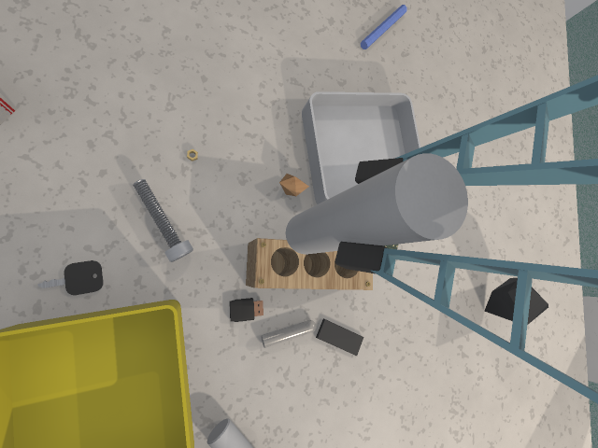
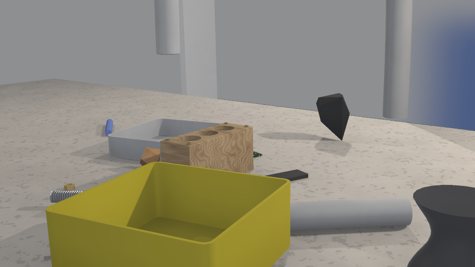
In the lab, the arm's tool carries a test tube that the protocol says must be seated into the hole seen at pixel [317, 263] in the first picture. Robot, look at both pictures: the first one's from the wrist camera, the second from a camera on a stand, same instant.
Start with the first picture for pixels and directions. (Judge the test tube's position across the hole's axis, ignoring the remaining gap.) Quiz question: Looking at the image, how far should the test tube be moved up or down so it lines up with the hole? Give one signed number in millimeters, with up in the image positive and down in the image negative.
-22 mm
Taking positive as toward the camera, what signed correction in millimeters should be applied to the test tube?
-38 mm
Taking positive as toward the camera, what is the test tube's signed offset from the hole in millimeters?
+38 mm
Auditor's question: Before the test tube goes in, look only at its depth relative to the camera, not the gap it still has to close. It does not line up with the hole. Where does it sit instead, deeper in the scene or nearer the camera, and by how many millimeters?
Nearer the camera, 38 mm
